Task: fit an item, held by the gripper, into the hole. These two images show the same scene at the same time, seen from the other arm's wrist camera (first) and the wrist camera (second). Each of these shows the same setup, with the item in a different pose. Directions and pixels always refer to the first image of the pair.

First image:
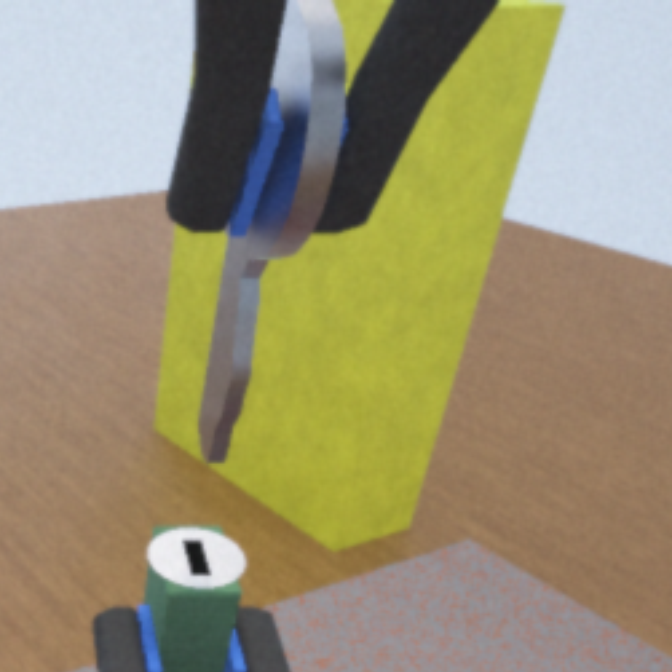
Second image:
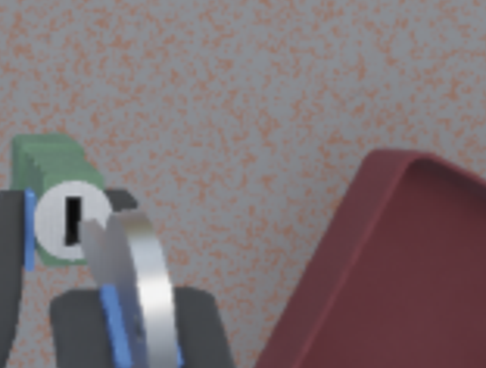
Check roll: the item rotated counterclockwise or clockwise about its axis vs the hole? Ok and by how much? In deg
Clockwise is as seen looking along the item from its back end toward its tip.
counterclockwise, 8 deg

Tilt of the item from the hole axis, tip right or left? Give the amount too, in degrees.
0 deg

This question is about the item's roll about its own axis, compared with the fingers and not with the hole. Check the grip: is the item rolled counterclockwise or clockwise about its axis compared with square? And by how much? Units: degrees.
counterclockwise, 8 deg

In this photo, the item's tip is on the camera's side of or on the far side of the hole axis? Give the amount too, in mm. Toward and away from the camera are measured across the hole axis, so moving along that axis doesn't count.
camera's side, 0.1 mm
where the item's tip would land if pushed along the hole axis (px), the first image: [195, 557]

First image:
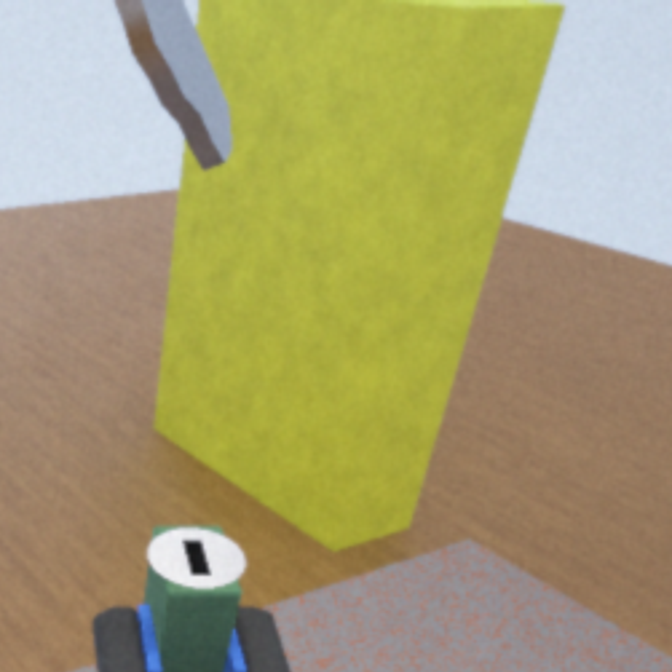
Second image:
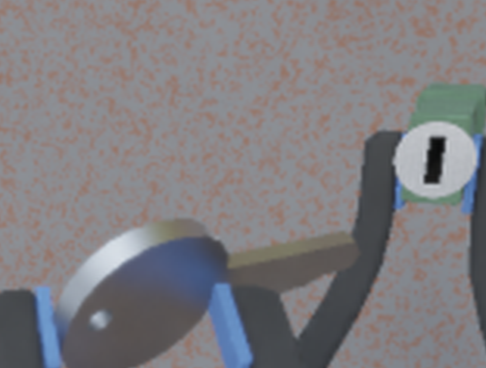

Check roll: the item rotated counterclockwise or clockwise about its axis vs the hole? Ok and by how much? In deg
clockwise, 29 deg

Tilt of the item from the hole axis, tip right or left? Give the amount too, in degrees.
right, 32 deg

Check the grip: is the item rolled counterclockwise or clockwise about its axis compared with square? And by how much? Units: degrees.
clockwise, 26 deg

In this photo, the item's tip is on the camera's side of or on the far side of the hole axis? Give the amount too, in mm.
camera's side, 8.0 mm
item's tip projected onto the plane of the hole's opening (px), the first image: [155, 583]

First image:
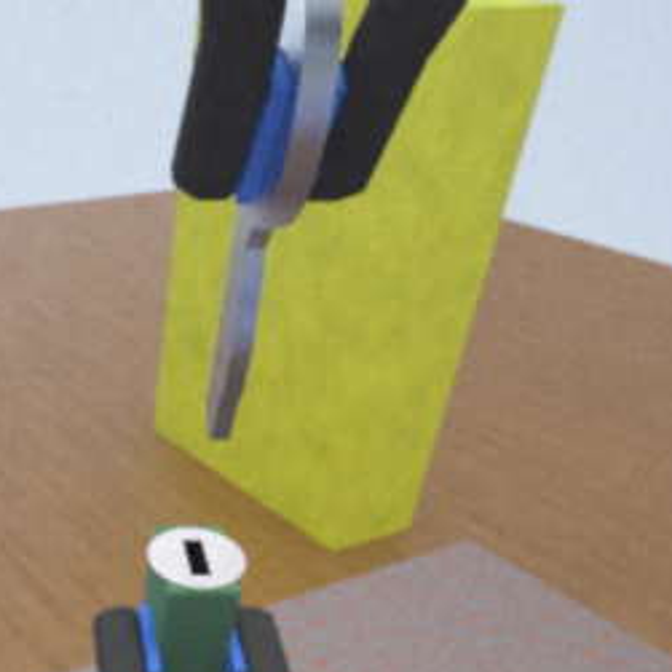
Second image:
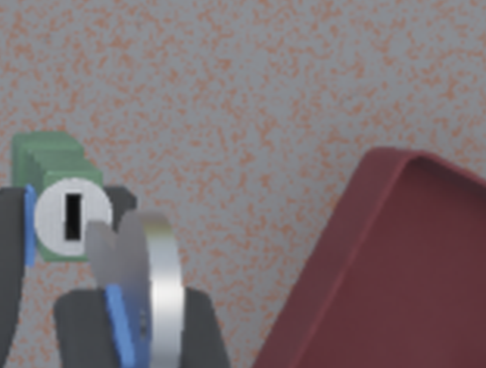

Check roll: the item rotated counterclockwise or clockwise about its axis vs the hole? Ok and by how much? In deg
0 deg

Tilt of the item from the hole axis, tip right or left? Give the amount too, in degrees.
0 deg

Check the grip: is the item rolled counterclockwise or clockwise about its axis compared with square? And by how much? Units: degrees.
0 deg

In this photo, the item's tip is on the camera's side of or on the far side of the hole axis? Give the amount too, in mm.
0.0 mm
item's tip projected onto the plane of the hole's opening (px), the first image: [196, 557]

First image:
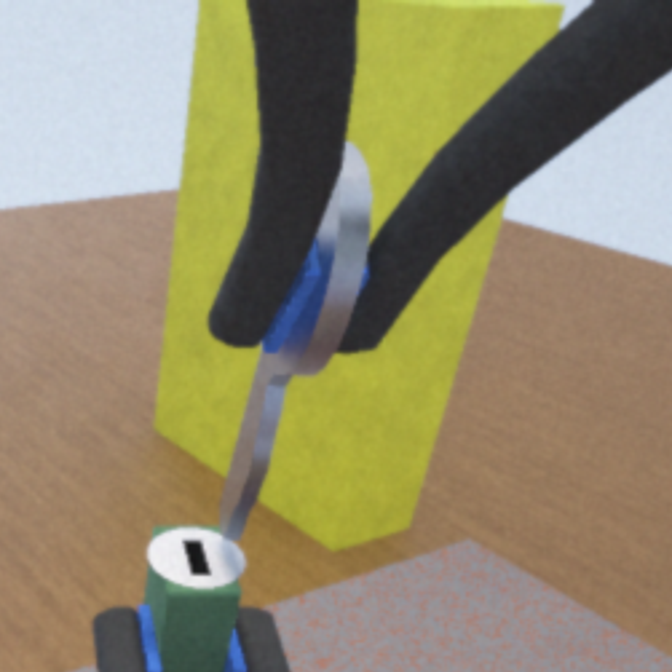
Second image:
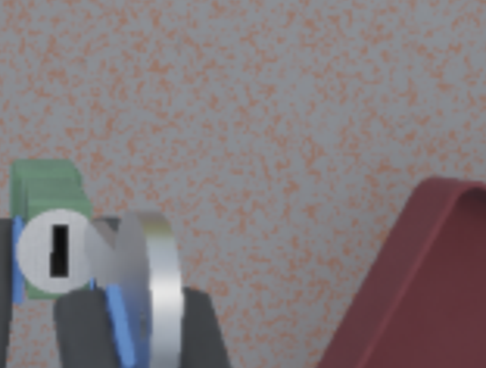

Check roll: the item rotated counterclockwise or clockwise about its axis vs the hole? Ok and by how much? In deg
0 deg

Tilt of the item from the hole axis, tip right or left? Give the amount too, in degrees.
left, 4 deg

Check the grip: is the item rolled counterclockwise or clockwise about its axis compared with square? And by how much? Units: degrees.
0 deg

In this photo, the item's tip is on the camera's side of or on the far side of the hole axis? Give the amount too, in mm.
far side, 3.7 mm
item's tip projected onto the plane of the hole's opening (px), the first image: [226, 548]

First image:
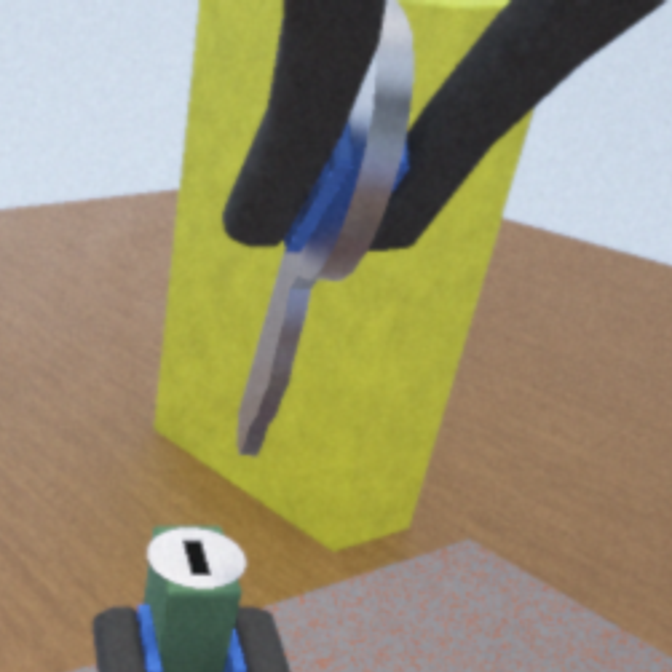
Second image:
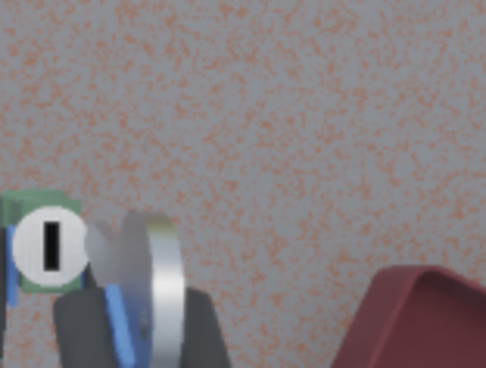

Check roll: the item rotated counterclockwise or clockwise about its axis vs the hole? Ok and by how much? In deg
clockwise, 1 deg

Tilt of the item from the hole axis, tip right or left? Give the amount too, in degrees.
left, 4 deg

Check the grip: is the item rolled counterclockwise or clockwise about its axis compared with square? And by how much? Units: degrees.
clockwise, 1 deg

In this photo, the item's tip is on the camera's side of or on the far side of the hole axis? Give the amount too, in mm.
far side, 3.3 mm
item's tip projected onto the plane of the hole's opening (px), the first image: [226, 549]

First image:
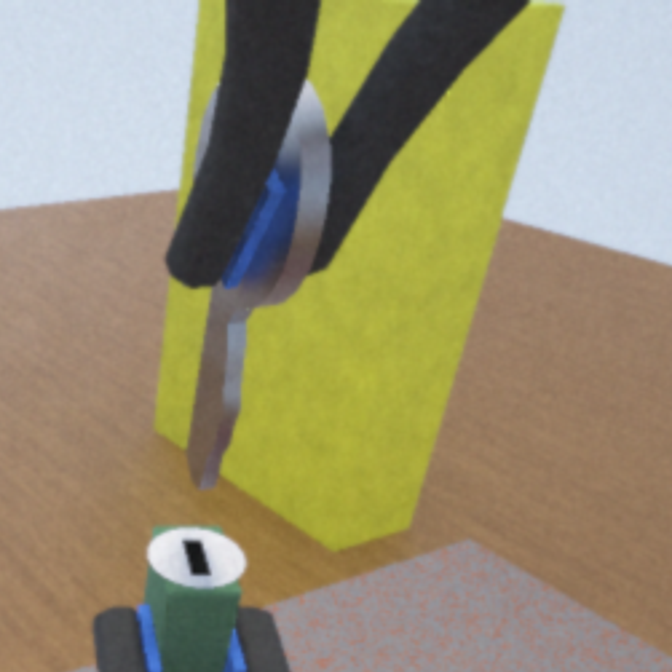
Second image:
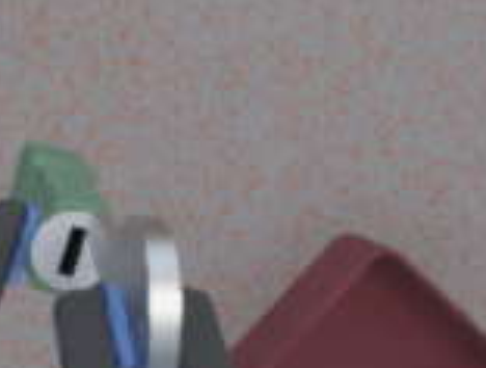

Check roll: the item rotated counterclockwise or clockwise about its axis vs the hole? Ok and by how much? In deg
counterclockwise, 16 deg

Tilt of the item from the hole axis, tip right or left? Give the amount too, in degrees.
0 deg

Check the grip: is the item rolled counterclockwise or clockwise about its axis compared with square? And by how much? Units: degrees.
0 deg

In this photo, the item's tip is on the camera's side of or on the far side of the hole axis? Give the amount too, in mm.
far side, 6.4 mm
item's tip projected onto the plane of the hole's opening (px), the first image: [194, 532]
